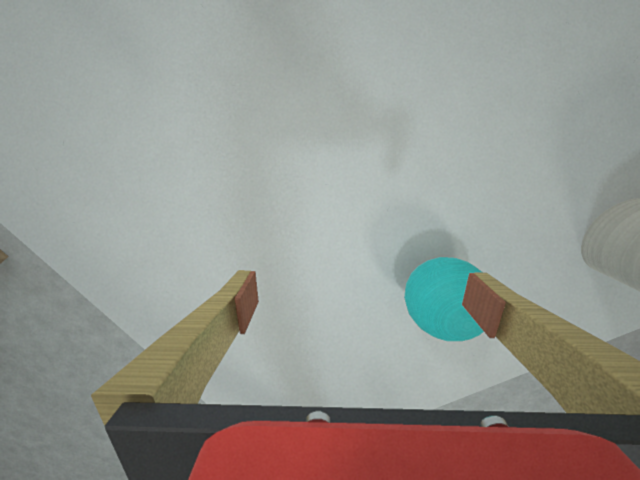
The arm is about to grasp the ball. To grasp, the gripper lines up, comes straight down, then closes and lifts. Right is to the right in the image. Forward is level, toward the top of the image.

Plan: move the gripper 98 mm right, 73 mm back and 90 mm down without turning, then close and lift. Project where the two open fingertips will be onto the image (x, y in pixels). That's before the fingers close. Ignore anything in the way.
(400, 305) and (509, 306)

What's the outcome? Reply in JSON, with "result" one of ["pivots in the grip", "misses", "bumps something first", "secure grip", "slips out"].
{"result": "secure grip"}
